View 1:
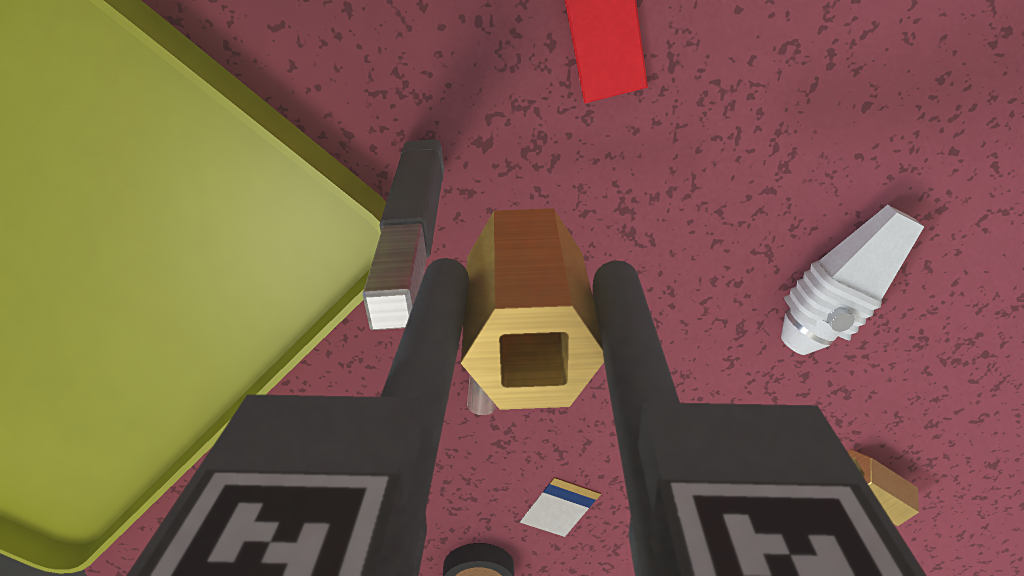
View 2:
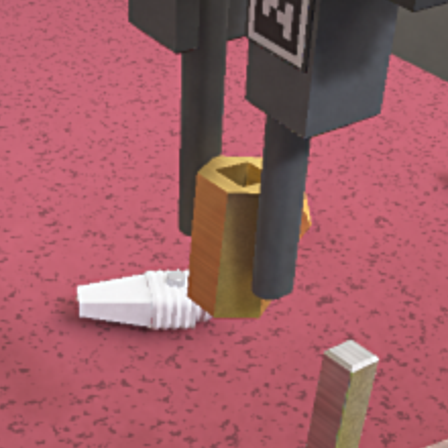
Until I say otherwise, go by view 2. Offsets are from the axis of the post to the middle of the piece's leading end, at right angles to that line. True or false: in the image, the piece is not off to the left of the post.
False
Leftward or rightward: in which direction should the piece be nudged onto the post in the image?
Rightward
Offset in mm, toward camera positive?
-8.2 mm
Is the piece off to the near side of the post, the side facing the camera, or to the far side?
far
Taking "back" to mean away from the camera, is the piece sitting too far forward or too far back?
too far back
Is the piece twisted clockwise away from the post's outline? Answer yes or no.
Yes
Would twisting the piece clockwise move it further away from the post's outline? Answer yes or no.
Yes
